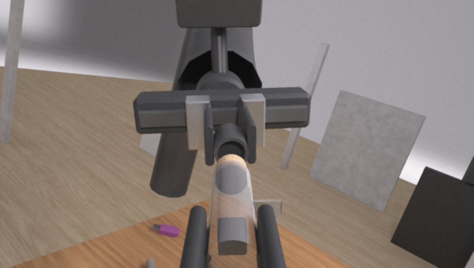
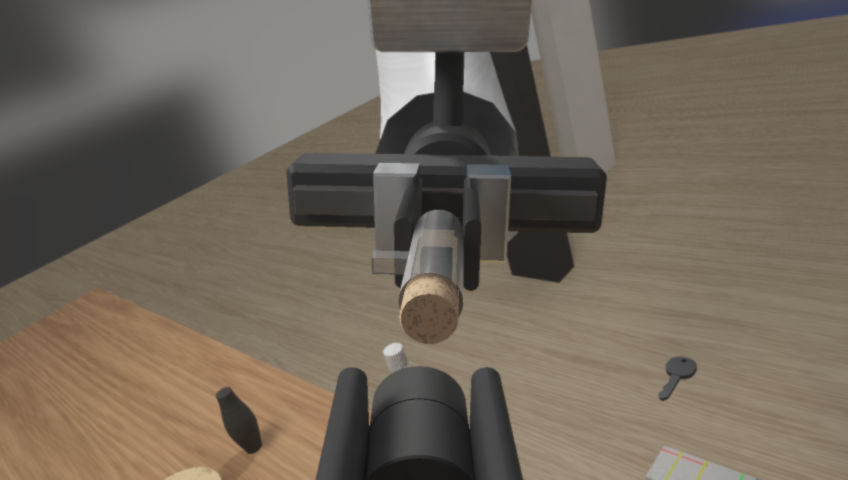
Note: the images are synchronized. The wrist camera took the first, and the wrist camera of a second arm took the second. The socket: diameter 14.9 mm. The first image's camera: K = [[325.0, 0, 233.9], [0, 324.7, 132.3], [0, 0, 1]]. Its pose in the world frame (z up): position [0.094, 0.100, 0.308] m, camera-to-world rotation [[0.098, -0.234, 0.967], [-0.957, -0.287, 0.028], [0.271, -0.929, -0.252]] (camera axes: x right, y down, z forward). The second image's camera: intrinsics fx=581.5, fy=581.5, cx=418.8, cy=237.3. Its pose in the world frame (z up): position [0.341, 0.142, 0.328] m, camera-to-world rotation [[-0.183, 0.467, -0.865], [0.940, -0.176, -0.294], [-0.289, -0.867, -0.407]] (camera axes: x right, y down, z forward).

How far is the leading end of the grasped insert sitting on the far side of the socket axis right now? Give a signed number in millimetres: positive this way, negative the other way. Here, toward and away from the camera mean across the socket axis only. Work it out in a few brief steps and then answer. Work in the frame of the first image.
The first image: tip at (231, 167), socket at (231, 153)
The second image: tip at (428, 319), socket at (419, 406)
Let g be the gap along the axis, d the offset away from the first image's camera, and s the offset to the right in the first image
s ≈ -1.5 mm
In the first image it looks 6.1 mm out along the axis: 0.42 g + 0.91 d + 0.01 s = 6.1
In the second image it looks 19.4 mm out along the axis: 0.61 g - 0.79 d + 0.12 s = 19.4
Solving: g = 25.5 mm, d = -5.1 mm
Answer: -5.1
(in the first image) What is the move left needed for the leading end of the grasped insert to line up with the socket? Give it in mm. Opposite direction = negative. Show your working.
Tip at (231, 167), socket at (231, 153)
Gap along the axis ≈ 25.6 mm
Pushed straight in, it lands at (227, 145)
Its miss has a component of 2.8 px left
Scale that way ≈ 1.89 px/mm
Offset = 2.8 / 1.89 = 1.5 mm
Answer: -1.5
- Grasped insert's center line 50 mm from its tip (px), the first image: (232, 242)
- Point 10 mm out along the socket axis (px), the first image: (233, 161)
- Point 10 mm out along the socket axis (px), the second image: (419, 376)
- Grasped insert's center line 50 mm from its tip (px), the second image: (437, 242)
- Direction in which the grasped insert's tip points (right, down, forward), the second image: [-0.07, 0.35, -0.93]
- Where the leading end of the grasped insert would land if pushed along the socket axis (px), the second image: (430, 385)
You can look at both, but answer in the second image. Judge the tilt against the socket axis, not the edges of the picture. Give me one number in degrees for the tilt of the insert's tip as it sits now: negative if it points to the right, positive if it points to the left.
+4°
